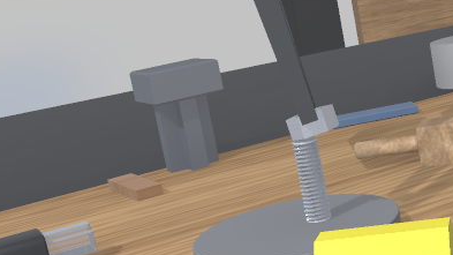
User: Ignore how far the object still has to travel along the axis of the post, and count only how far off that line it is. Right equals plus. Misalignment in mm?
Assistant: 3.8 mm

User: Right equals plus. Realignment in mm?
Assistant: -3.8 mm

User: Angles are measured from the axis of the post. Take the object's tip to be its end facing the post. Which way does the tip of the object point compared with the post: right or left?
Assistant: Right

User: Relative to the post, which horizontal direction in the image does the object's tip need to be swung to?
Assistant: Left

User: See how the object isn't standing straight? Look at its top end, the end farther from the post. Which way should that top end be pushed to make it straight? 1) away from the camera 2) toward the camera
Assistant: 2

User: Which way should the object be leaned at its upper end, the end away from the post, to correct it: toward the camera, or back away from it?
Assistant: Toward the camera

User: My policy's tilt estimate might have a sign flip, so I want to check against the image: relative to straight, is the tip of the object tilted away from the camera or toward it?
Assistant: The tip is tilted toward the camera.
